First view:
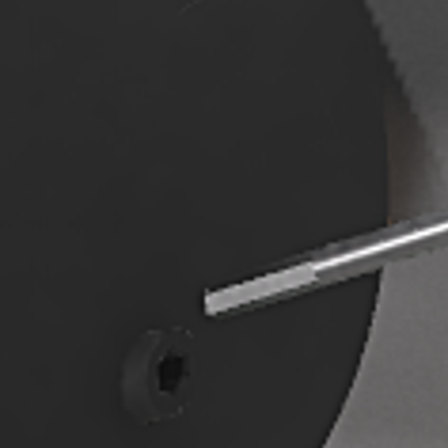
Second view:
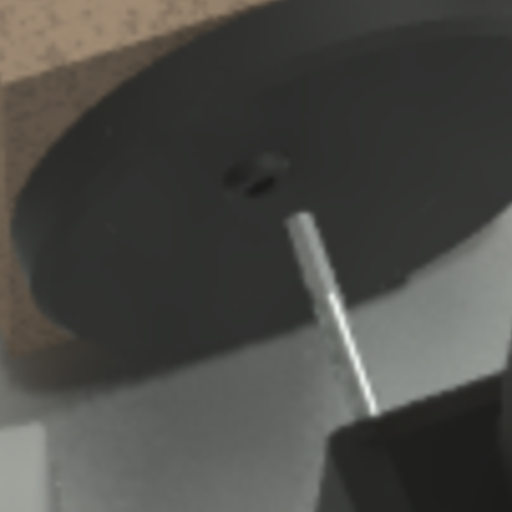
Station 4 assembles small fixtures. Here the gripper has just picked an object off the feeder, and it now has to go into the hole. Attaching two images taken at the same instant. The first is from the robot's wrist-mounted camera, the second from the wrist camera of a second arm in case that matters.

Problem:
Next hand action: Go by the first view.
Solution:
Tilt the object's back end 9° toward the bottom of the picture and 11° toward the viewer, pivoting on its leading end. Shift the object 0.0055 m toward the bottom of the picture and 0.0013 m toward the viewer. Then slide it straight in.
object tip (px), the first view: (211, 302)
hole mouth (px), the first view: (173, 372)
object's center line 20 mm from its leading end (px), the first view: (429, 233)
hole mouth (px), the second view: (261, 188)
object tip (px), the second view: (295, 215)
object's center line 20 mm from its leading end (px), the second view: (355, 380)
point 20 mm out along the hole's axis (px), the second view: (328, 340)
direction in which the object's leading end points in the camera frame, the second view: [-0.33, -0.92, 0.21]
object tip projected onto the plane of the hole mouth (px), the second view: (287, 197)
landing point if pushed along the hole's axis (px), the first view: (186, 306)
